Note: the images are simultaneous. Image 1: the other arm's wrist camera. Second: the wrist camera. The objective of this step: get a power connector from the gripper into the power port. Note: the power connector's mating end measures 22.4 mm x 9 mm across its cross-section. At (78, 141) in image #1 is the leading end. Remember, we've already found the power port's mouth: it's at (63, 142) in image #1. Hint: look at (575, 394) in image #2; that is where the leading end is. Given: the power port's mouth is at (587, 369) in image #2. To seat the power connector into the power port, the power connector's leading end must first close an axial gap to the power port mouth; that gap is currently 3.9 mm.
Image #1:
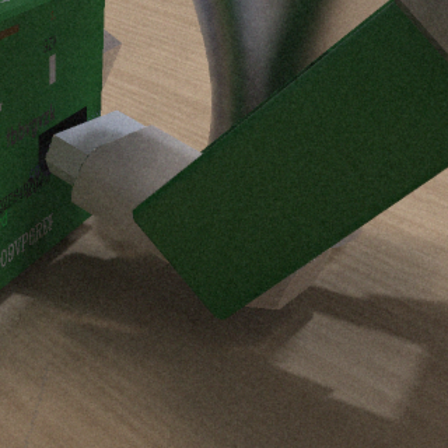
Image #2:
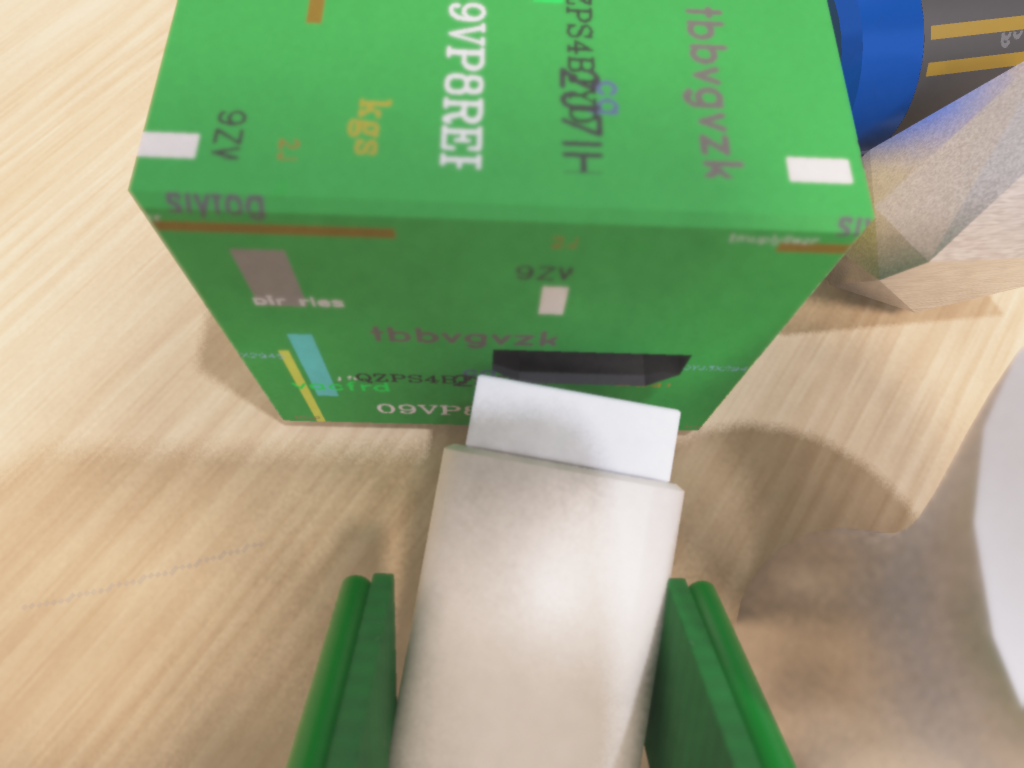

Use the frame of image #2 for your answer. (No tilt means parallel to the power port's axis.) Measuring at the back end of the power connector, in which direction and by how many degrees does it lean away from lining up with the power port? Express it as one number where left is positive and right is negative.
+11°

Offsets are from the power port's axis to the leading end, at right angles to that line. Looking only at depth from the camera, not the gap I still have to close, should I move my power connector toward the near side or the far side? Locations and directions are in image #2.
Toward the far side.

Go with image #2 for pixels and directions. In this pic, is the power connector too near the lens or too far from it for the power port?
Too near

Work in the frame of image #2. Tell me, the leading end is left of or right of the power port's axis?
Left

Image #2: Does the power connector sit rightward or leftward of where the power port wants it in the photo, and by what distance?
Leftward, 1 mm

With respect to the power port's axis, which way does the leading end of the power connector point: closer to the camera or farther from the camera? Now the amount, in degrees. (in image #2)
18° closer

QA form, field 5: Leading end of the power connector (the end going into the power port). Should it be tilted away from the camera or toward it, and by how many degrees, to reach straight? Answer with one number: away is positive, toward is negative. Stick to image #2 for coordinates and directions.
18°
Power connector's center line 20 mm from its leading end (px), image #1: (164, 193)
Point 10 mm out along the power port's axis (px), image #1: (111, 150)
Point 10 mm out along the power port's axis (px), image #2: (590, 449)
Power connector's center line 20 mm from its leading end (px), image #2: (545, 568)
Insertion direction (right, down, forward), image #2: [0.01, -0.92, 0.39]
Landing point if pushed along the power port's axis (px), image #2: (574, 364)
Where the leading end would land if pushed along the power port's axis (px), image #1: (59, 138)
